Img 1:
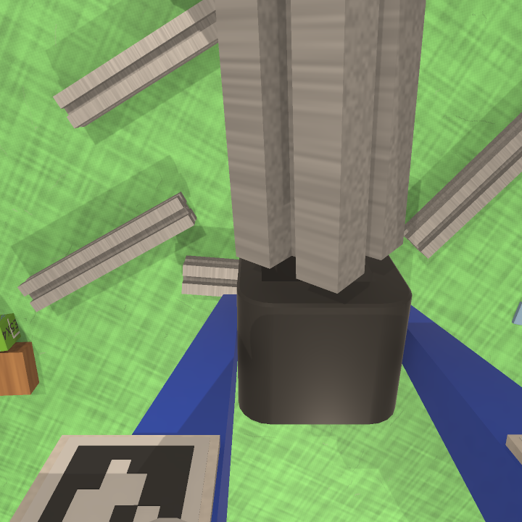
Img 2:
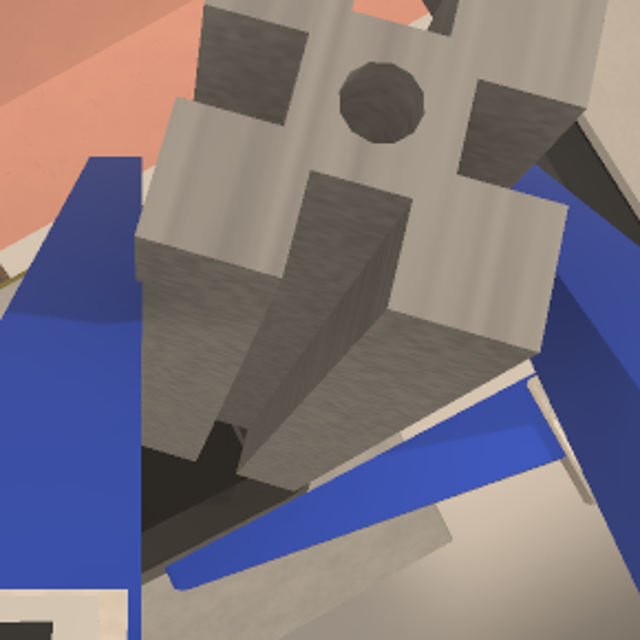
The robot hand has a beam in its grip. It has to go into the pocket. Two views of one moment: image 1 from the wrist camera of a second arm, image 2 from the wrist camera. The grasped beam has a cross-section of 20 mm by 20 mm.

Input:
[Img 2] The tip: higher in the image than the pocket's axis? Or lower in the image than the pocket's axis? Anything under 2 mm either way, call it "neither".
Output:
higher

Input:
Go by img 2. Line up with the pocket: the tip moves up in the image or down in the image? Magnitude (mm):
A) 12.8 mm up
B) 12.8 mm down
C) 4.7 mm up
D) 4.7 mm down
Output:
D

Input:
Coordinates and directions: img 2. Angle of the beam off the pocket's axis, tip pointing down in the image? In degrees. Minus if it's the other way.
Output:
-1

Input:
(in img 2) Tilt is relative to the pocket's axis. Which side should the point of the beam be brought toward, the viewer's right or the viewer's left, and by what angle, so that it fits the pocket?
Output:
The viewer's right, 5°

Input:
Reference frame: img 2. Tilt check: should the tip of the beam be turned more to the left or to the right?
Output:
right

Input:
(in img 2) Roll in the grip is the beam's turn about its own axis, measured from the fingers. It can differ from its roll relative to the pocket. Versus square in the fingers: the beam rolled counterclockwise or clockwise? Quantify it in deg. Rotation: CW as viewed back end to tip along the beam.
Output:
clockwise, 16°
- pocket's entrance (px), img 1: [313, 258]
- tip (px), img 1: [320, 250]
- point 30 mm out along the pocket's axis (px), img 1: [322, 97]
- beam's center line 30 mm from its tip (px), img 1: [321, 57]
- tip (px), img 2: [236, 388]
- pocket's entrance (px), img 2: [154, 434]
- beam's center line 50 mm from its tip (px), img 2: [269, 325]
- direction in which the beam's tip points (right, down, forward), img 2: [-0.01, 0.35, 0.94]
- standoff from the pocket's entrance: 6.7 mm
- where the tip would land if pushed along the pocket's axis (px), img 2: [238, 396]
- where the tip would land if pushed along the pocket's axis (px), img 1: [317, 285]

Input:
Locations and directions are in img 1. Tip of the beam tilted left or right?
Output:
Right

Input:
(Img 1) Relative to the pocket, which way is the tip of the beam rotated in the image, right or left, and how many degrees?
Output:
Right, 3 degrees
